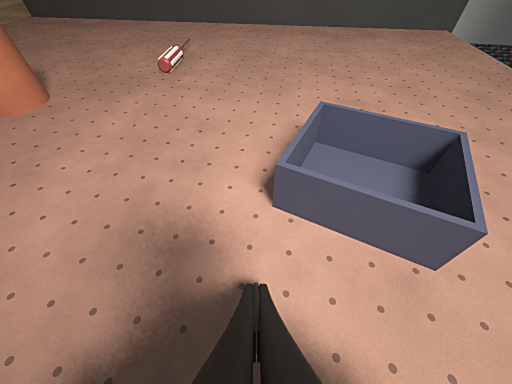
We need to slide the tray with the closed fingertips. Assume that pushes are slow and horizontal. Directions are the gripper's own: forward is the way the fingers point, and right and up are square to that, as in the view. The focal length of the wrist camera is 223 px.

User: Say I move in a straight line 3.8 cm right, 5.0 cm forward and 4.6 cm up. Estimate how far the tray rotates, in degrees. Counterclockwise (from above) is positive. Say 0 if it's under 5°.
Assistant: -12
